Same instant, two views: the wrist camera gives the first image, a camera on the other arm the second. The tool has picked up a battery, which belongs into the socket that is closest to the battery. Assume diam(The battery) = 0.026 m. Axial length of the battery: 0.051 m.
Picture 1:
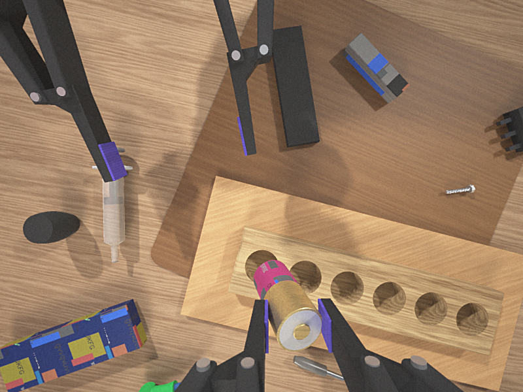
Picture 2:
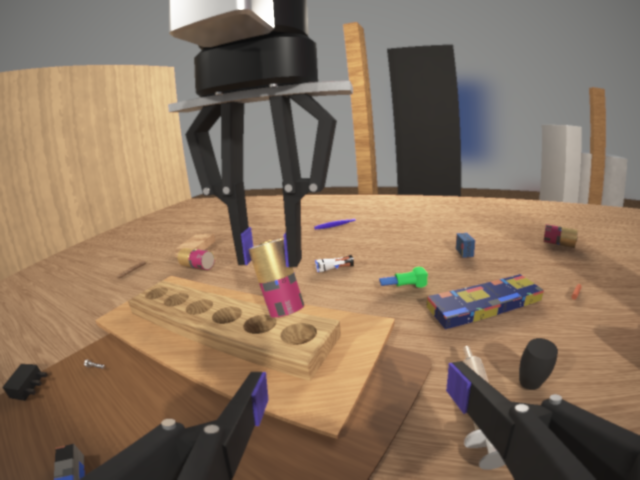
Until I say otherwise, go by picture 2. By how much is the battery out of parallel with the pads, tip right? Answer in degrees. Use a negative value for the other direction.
17

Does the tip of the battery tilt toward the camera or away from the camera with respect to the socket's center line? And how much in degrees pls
17° toward

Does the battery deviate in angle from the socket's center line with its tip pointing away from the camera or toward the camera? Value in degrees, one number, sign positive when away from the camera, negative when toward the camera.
-17

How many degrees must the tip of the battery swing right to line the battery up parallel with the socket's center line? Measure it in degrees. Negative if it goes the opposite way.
-9

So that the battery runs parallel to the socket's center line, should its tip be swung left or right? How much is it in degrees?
9° left

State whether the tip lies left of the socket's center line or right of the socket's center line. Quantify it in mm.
5 mm left

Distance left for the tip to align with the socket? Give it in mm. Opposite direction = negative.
-5

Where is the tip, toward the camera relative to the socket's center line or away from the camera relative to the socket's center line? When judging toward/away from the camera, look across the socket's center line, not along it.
away

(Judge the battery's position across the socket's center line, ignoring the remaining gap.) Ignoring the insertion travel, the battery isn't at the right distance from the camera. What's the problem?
It's too far from the camera.

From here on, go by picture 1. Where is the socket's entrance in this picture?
(261, 266)

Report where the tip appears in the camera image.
(270, 276)

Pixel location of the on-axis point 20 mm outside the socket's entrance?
(262, 275)

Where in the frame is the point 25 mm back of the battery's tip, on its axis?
(283, 299)

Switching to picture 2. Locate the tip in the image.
(287, 310)

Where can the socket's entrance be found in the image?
(298, 333)

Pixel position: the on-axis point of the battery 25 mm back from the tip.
(276, 277)

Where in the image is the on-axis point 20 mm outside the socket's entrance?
(294, 310)

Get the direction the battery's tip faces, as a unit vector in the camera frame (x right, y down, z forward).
[0.29, 0.96, 0.06]

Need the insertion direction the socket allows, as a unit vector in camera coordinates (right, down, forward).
[0.10, 0.94, 0.34]

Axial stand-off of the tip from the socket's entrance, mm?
19 mm

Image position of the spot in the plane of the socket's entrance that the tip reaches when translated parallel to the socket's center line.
(291, 332)

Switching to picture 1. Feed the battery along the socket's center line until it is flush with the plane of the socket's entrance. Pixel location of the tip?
(269, 268)

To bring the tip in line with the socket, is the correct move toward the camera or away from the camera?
toward
